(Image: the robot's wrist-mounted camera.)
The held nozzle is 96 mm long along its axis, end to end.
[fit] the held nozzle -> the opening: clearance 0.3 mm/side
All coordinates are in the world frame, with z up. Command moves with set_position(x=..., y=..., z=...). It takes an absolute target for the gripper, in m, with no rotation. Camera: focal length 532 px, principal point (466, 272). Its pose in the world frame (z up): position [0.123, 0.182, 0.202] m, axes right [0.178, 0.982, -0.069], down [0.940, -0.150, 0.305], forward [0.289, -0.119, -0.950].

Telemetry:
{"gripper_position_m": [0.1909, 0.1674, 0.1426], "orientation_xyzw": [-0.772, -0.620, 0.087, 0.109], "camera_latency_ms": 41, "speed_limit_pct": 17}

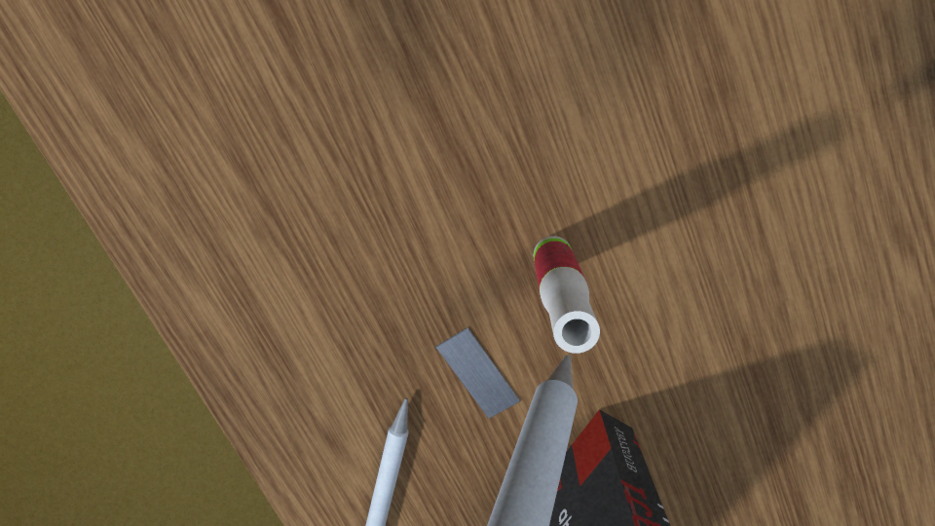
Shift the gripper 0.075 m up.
set_position(x=0.1909, y=0.1674, z=0.2176)
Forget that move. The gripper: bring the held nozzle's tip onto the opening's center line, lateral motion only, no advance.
set_position(x=0.1916, y=0.1718, z=0.1426)
